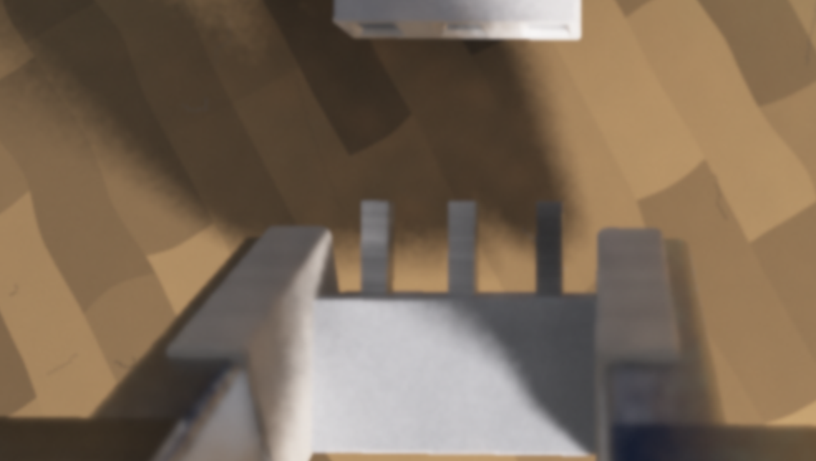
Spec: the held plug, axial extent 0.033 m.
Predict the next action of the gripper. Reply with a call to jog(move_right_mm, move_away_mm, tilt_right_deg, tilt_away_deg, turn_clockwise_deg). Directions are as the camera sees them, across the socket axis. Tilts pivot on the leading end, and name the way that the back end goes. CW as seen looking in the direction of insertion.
jog(-0.9, 0.5, -1, 0, 0)

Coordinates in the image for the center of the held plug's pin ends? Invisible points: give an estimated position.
[464, 201]

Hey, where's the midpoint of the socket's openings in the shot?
[460, 30]

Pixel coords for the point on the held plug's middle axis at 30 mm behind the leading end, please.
[461, 420]

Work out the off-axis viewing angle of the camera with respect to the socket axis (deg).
76°

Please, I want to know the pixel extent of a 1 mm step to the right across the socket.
7.2

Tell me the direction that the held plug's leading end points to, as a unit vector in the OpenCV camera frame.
[0.00, -1.00, 0.04]

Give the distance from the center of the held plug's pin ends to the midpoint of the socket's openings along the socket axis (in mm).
24.2 mm

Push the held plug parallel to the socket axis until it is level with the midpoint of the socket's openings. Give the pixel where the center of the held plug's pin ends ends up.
[467, 29]
